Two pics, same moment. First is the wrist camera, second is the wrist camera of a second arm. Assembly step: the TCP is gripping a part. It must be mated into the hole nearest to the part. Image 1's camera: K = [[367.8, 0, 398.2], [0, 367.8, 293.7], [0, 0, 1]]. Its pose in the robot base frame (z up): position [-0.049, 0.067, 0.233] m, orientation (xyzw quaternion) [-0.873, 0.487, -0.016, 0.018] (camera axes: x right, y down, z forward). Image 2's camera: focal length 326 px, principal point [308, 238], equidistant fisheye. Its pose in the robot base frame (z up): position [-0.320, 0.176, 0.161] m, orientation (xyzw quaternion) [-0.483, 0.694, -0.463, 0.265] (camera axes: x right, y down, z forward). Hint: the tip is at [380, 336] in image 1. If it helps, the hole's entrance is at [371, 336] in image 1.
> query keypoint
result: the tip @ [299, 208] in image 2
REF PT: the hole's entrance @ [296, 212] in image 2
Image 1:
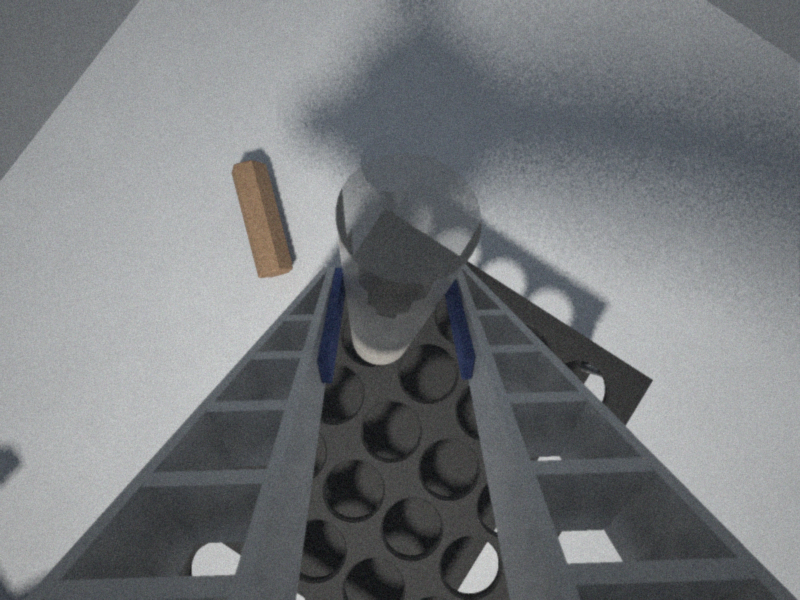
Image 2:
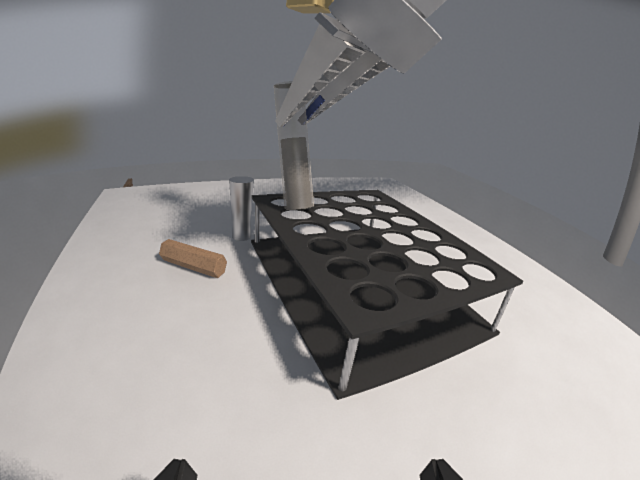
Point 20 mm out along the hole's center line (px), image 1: [368, 339]
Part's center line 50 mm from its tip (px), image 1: [387, 308]
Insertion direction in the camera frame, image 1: [-0.01, 0.05, 1.00]
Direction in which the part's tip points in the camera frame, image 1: [-0.09, 0.30, 0.95]
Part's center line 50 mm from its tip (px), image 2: [294, 153]
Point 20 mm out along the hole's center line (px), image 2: [297, 191]
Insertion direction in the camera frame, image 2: [-0.08, 0.90, 0.43]
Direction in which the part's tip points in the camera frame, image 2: [0.09, 0.97, 0.22]
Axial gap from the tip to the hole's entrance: 3.4 mm
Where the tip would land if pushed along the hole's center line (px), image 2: [299, 211]
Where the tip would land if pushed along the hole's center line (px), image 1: [381, 335]
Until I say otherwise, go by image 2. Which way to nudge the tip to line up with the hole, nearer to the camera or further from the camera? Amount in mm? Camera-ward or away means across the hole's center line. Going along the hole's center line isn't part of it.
Nearer, 3.9 mm
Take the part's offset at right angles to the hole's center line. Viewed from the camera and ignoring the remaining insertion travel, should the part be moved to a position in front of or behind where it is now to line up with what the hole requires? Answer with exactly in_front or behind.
in_front
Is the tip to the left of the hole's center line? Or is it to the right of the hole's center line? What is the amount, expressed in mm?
Right, 2.7 mm
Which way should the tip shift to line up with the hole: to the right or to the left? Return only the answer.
Left
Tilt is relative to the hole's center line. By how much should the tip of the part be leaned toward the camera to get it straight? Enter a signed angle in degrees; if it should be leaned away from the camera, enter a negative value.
-13°
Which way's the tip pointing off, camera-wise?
Toward the camera.
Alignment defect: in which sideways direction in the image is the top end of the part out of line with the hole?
Left
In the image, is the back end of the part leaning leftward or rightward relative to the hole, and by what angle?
Leftward, 9°
